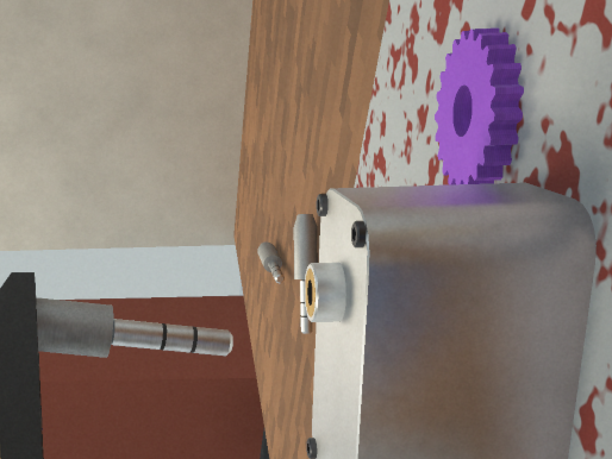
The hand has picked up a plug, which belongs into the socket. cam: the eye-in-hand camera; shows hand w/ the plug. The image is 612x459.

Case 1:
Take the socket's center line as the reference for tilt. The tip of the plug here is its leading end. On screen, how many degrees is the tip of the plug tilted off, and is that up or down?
7°, down
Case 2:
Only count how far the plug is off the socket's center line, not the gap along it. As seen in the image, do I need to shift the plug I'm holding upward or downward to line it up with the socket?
upward
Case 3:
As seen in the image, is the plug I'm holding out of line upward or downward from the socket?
downward
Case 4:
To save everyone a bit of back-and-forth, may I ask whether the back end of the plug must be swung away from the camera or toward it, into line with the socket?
Away
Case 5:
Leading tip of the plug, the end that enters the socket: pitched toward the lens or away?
Away
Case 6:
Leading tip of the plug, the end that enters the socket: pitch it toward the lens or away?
Toward the lens
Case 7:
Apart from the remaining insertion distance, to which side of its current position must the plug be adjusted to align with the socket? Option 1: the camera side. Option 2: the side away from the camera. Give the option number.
2
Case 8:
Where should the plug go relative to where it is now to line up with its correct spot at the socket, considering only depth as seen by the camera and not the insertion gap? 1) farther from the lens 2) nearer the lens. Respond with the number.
1
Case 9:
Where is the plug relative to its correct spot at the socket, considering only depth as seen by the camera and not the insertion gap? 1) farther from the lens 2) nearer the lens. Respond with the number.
2
